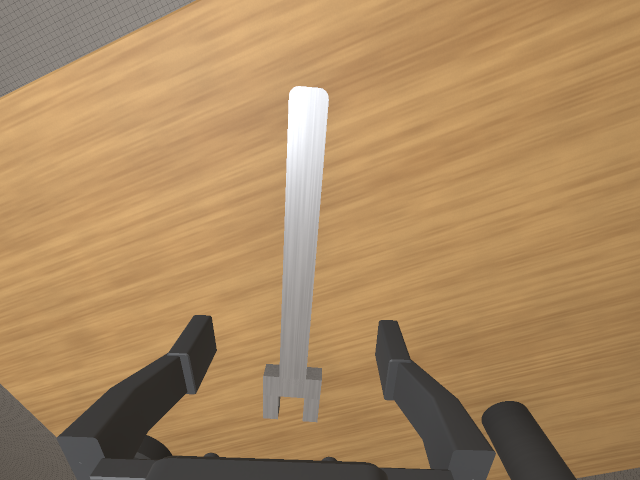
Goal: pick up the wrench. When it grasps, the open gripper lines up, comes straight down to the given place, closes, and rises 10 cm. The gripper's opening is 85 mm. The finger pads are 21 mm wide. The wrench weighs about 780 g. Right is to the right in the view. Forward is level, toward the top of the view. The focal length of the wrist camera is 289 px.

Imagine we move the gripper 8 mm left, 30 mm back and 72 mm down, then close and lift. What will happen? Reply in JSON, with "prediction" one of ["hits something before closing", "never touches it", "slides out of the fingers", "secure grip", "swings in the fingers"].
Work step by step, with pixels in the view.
Open fingertips: (242, 302) and (349, 305)
Their height above the table: 7 mm
Way in: clear.
The fingers overlap it by 7 mm from their tips.
Width at the pads: 23 mm
Once gripped, the pads press on it head-on.
Weight: about 780 g
Center of mass: (297, 303), 1 mm horizontally from the middle of where it's gripped
The pads can hold that.
Answer: {"prediction": "secure grip"}
